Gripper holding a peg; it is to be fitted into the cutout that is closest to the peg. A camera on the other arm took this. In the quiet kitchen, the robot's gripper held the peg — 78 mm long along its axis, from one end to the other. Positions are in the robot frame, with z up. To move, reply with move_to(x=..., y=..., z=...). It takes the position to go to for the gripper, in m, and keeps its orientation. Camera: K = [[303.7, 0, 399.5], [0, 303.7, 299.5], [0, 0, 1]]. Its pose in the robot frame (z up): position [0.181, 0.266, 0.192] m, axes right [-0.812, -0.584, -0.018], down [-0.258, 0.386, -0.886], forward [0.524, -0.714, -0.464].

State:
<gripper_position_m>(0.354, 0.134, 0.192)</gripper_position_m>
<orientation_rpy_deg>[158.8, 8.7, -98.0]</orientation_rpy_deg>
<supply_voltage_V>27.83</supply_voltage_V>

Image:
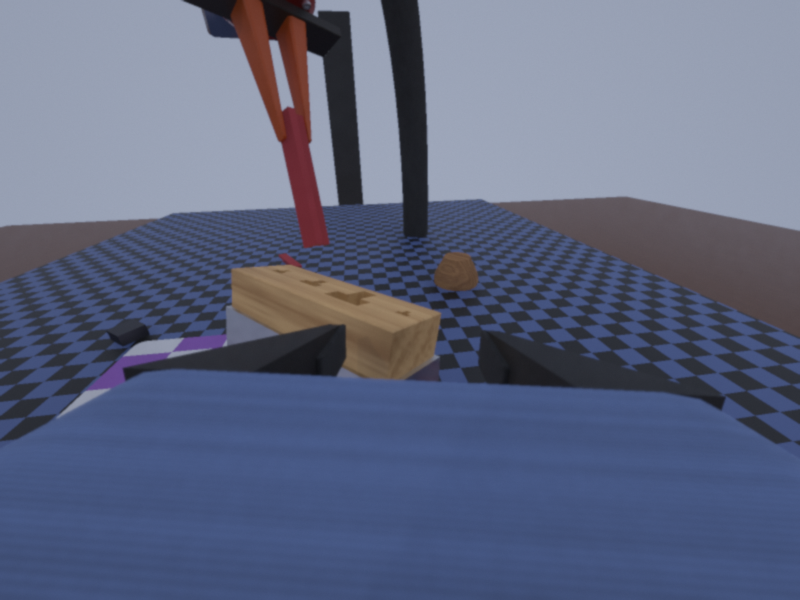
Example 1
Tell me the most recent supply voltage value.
27.83 V
